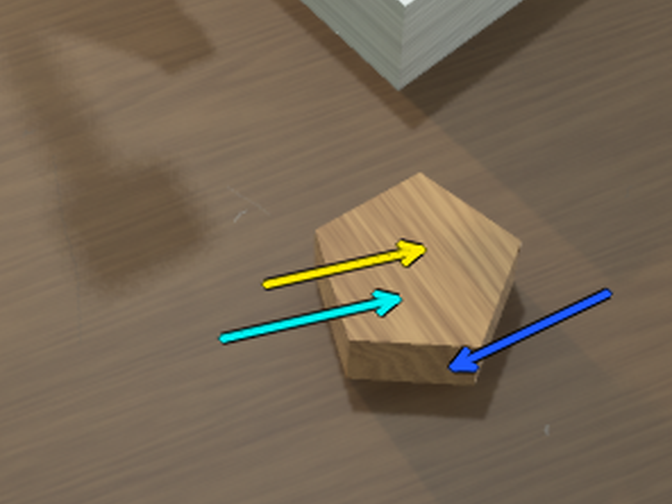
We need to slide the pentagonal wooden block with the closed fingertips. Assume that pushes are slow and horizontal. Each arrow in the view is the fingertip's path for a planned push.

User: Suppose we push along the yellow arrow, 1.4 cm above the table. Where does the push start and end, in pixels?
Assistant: From (266, 284) to (420, 249)

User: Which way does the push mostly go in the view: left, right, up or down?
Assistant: right

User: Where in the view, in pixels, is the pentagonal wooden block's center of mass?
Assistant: (414, 285)

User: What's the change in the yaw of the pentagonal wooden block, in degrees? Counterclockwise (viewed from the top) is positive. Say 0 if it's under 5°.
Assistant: -35
